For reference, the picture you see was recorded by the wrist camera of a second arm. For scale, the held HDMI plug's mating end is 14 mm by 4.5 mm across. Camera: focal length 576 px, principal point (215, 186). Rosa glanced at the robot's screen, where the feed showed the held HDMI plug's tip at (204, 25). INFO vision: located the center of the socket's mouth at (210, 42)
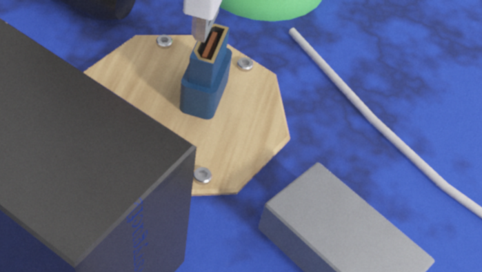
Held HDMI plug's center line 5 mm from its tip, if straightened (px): (205, 11)
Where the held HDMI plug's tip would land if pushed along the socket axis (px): (202, 41)
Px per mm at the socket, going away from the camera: 2.3
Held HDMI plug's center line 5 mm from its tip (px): (205, 11)
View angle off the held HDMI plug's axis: 50 degrees
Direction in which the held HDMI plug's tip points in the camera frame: [-0.08, 0.56, 0.82]
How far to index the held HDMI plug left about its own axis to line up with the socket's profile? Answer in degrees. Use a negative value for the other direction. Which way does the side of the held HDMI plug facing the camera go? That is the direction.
0
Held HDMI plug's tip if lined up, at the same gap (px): (211, 26)
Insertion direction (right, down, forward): [-0.09, 0.55, 0.83]
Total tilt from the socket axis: 1 degree
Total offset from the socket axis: 2.2 mm
